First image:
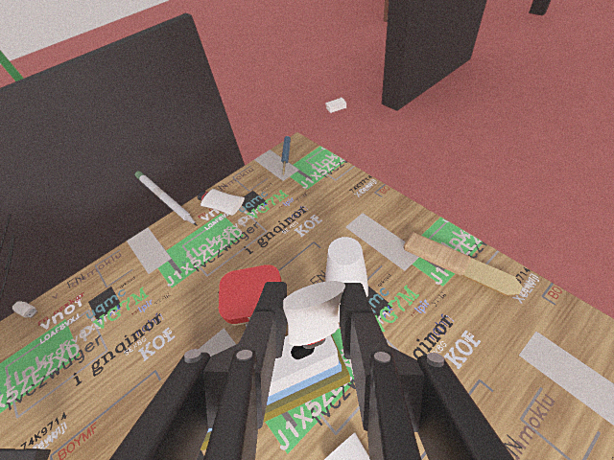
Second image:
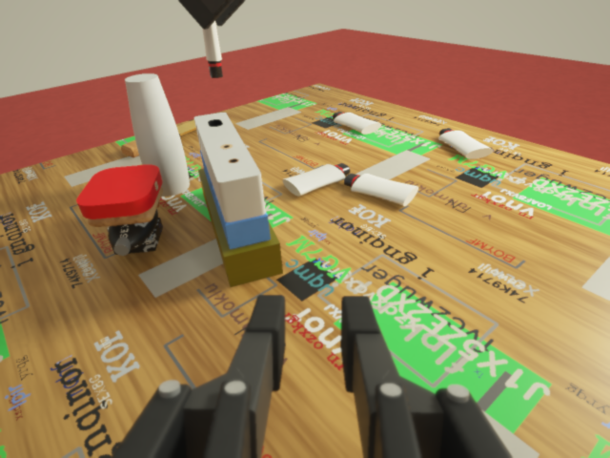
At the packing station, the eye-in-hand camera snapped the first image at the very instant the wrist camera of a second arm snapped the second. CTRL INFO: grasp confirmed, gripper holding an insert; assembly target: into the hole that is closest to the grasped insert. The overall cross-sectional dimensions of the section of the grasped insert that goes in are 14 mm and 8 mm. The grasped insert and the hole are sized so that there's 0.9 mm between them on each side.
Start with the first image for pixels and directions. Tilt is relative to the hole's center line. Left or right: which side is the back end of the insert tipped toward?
Right

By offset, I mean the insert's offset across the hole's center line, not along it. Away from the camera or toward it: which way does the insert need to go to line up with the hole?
away

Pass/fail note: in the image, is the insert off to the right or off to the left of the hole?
Off to the right

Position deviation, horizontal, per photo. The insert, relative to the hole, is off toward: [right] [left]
Right

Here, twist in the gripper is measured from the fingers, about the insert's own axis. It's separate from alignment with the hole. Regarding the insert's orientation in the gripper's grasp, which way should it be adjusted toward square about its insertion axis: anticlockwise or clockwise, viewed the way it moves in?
Clockwise

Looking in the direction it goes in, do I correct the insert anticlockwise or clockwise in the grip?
clockwise

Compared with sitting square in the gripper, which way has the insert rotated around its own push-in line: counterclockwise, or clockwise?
It has rotated counterclockwise, by 21 degrees.
